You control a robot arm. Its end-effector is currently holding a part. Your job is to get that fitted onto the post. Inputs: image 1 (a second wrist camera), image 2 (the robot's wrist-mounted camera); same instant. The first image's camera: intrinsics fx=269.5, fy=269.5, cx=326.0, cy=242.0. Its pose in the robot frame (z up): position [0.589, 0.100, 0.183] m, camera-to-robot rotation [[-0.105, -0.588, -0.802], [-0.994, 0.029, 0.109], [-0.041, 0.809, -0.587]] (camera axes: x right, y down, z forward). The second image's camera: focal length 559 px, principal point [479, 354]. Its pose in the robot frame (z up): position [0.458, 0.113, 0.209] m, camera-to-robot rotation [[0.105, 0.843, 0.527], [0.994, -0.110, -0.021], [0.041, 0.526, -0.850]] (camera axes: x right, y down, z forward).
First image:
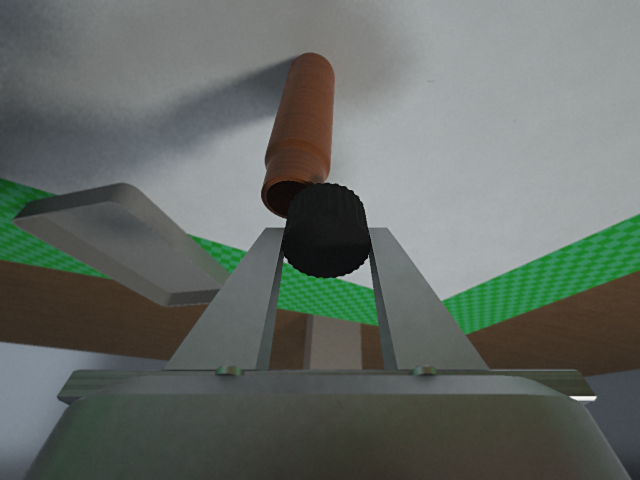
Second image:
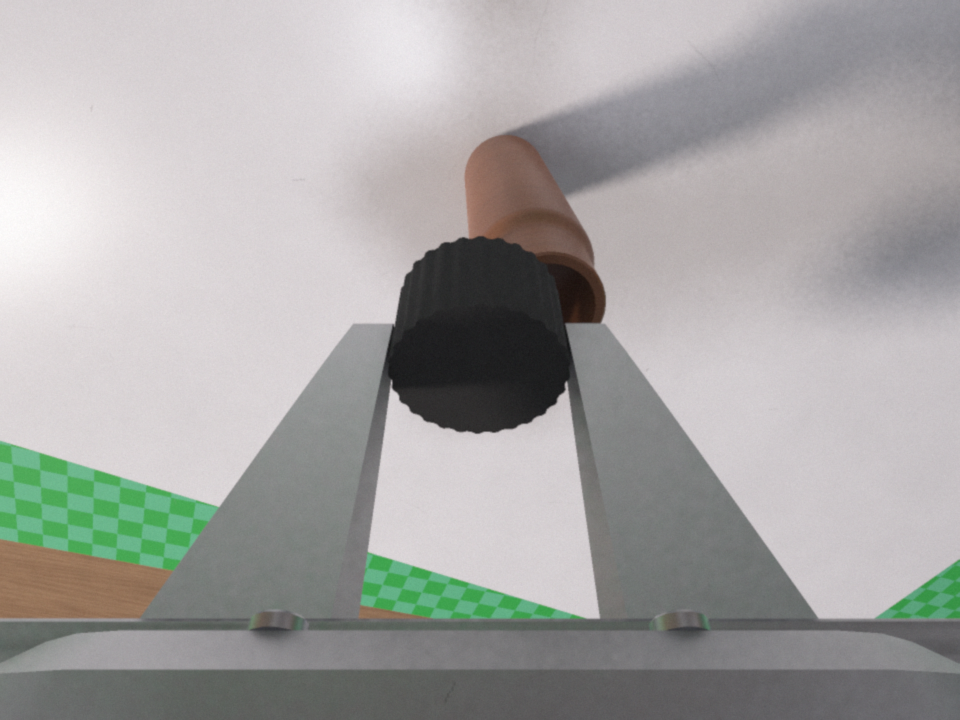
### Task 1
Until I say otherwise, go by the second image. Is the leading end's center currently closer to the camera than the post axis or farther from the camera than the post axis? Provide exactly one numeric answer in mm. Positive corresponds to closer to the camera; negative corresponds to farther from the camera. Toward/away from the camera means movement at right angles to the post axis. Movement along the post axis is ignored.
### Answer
6.7
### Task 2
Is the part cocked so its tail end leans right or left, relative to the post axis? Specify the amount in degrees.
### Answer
left, 5°
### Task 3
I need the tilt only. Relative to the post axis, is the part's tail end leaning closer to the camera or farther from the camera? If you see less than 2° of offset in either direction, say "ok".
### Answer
farther
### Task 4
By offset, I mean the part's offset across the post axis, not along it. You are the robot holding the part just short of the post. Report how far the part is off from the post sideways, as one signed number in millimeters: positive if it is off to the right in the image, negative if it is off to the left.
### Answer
-13.0 mm
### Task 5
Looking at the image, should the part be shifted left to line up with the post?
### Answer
No
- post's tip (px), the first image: [292, 200]
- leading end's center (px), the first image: [326, 216]
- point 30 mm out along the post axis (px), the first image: [282, 263]
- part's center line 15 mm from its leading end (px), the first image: [326, 241]
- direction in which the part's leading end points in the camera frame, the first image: [0.00, -0.68, 0.73]
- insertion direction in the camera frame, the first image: [0.04, -0.81, 0.59]
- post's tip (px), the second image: [545, 310]
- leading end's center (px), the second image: [479, 305]
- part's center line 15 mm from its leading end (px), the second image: [479, 357]
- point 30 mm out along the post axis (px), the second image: [572, 394]
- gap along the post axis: 4.6 mm
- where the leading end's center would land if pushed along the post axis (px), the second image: [478, 295]
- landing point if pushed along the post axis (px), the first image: [326, 207]
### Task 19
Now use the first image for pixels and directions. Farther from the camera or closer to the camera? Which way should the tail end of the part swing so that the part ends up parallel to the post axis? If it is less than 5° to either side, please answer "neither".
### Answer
farther
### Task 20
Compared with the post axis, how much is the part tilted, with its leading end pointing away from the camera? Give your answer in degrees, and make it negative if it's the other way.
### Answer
11
